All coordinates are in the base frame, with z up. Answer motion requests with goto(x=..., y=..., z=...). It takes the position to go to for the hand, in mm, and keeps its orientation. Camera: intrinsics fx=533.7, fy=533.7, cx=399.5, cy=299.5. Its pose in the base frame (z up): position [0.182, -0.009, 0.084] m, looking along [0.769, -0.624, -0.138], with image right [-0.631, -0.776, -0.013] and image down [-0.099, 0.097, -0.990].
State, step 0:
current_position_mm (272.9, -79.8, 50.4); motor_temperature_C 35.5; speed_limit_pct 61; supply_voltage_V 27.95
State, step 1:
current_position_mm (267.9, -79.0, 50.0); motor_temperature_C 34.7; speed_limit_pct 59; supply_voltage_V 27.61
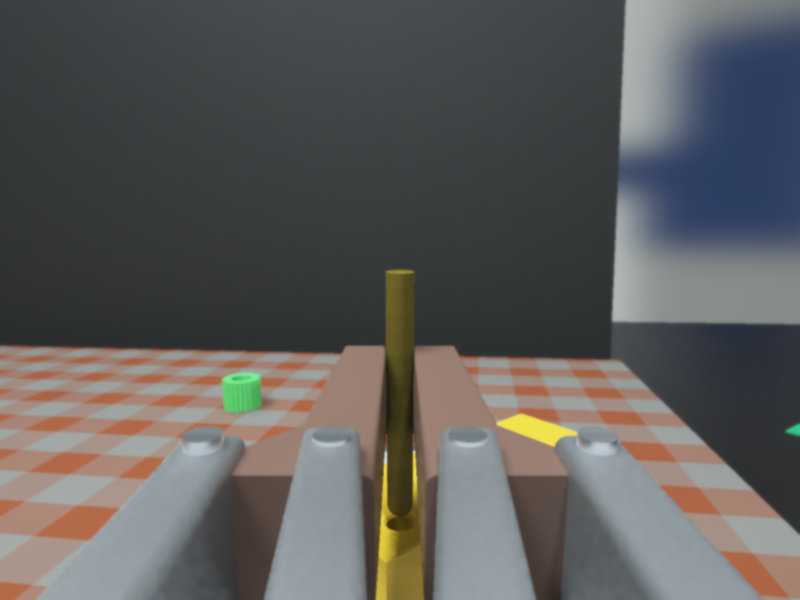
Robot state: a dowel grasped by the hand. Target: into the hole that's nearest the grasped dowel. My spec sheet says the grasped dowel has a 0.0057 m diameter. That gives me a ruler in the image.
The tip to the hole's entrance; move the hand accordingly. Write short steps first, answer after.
Now at (267.9, -79.0, 50.0)
Move by (-0.9, 0.7, -1.1)
x: 267.9 - 0.9 = 267.0
y: -79.0 + 0.7 = -78.3
z: 50.0 - 1.1 = 48.9
Answer: goto(x=267.0, y=-78.3, z=48.9)
